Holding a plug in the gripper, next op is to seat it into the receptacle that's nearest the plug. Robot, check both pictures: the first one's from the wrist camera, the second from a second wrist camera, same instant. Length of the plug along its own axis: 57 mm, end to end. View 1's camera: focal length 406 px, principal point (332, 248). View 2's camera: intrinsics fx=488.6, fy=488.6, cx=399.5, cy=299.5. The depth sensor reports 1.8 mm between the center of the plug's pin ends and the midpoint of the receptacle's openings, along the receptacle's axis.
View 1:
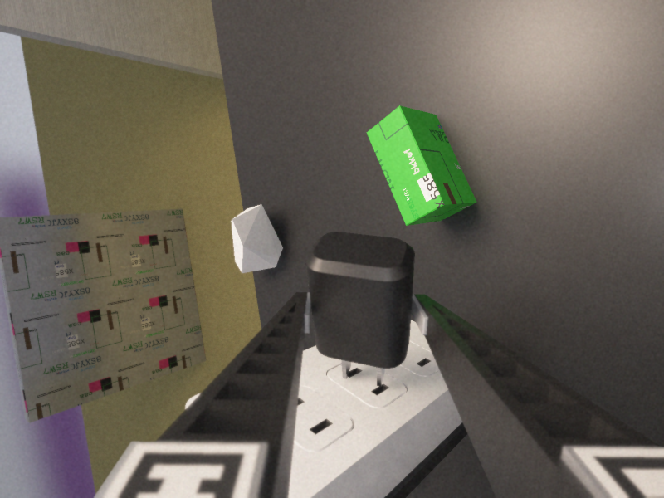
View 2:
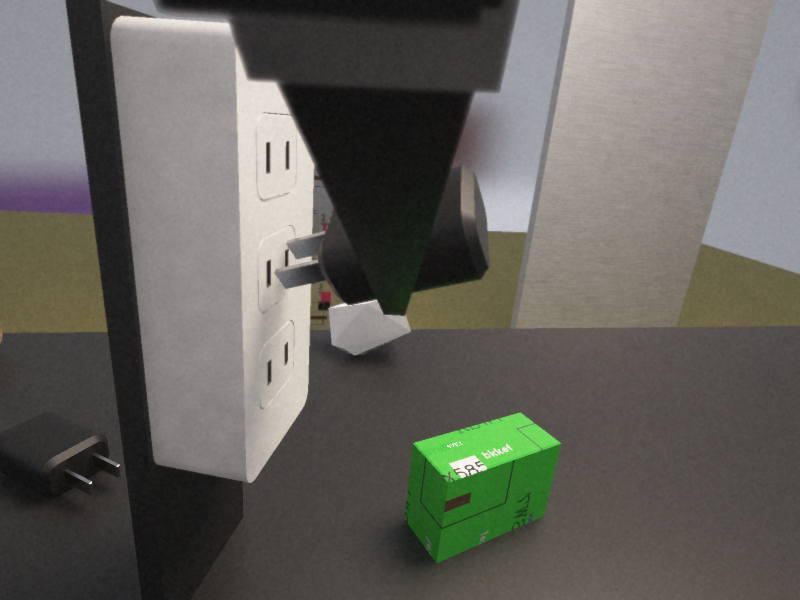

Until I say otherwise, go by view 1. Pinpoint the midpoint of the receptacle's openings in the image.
(366, 380)
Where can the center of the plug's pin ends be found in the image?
(363, 376)
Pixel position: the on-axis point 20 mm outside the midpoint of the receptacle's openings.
(375, 332)
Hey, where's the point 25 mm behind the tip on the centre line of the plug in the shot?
(362, 327)
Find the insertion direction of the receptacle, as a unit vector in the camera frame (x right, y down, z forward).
[-0.14, 0.95, 0.28]
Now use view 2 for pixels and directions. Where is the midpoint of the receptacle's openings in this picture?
(278, 267)
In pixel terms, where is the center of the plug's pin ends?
(285, 264)
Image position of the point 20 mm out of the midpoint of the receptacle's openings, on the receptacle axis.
(346, 276)
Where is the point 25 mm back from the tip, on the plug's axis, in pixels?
(365, 245)
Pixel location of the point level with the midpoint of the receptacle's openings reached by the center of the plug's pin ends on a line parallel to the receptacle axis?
(279, 263)
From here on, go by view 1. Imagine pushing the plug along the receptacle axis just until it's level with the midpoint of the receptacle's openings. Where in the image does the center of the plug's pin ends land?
(362, 380)
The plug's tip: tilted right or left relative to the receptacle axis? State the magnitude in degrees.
8° right
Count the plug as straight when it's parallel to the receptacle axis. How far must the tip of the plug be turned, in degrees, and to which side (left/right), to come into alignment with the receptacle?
8 degrees, left
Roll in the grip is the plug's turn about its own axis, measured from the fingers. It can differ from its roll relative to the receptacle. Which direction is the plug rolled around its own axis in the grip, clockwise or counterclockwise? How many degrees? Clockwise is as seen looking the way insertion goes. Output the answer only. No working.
18° clockwise
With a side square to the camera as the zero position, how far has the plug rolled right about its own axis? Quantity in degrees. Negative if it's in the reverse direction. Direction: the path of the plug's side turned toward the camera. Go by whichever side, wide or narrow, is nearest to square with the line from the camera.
-15
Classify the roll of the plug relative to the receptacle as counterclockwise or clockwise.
counterclockwise
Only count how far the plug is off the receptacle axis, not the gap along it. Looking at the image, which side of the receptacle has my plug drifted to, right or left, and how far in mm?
Left, 1.3 mm
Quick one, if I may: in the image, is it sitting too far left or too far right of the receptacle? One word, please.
left
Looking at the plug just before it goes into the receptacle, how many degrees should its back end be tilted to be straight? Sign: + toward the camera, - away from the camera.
-20°
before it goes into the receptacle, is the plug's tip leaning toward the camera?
no
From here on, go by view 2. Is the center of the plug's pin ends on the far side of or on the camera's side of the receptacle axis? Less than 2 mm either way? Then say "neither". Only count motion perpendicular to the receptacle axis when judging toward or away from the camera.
neither
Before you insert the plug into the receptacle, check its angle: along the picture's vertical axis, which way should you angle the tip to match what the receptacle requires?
Up
